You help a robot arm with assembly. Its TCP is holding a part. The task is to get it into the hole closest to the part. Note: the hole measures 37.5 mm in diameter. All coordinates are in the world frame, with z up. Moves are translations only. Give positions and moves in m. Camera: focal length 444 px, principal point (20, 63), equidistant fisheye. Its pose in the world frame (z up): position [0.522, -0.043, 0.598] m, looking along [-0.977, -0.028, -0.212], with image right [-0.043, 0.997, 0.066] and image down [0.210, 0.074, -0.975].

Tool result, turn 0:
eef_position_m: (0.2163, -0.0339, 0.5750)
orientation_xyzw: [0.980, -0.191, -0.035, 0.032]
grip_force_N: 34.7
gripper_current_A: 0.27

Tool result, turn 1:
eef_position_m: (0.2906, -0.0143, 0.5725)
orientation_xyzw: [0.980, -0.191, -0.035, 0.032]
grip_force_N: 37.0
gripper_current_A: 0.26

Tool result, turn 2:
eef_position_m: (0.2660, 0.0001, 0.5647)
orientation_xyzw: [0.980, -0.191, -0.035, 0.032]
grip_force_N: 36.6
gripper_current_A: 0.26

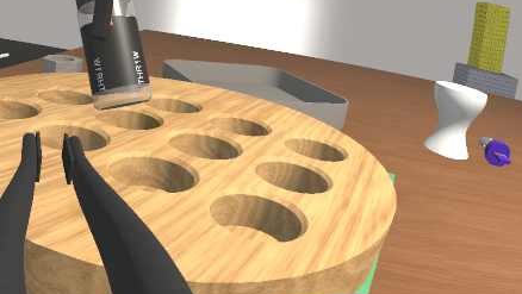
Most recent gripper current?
0.26 A
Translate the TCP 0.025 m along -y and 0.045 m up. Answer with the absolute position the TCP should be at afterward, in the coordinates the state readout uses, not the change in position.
(0.2660, -0.0249, 0.6097)
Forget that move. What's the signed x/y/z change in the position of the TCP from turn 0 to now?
(0.0497, 0.0340, -0.0103)
